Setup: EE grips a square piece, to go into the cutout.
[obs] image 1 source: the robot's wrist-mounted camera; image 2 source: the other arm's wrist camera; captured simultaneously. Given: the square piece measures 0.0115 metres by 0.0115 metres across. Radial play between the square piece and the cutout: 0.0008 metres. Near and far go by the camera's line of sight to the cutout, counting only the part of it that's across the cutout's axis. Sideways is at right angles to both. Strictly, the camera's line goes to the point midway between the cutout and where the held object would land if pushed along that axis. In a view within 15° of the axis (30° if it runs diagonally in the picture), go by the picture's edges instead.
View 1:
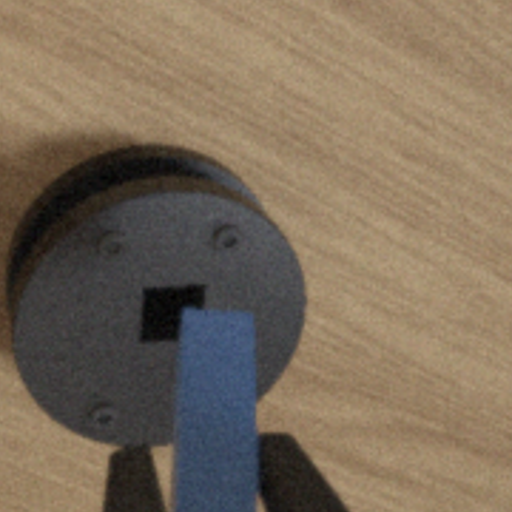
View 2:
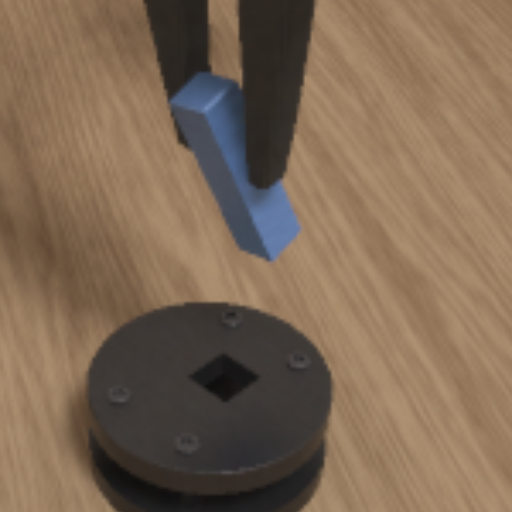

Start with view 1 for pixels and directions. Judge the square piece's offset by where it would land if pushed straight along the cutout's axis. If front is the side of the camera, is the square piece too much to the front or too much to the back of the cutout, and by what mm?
Too much to the front, 15 mm.
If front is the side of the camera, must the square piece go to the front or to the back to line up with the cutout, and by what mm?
To the back, 15 mm.
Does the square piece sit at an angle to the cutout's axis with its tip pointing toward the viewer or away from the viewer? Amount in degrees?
toward, 12°
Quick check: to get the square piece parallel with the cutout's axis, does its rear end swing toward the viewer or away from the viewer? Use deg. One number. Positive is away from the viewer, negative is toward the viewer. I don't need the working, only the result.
-12
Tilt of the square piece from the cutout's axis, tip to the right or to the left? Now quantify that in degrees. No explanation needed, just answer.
right, 18°
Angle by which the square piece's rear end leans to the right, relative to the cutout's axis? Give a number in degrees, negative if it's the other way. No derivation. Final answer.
-18
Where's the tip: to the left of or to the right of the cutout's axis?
right
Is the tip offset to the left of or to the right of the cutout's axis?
right
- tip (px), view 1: (214,330)
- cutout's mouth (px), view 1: (172,313)
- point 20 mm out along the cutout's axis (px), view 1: (194,366)
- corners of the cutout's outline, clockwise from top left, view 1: (142,287), (205,283), (200,338), (139,343)
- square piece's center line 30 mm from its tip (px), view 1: (212,480)
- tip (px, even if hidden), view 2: (270,241)
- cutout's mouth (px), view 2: (224,377)
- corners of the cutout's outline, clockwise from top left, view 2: (187,377), (223,352), (260,377), (225,403)
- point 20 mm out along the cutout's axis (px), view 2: (226,317)
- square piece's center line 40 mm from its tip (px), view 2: (214,118)
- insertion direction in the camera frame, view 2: [0.00, 0.73, 0.68]
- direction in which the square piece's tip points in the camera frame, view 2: [0.37, 0.63, 0.68]
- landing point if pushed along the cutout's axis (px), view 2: (263,344)
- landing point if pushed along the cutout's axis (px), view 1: (172,243)
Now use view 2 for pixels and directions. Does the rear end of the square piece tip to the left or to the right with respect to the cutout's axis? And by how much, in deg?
left, 21°
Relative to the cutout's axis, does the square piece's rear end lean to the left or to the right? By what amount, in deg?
left, 21°
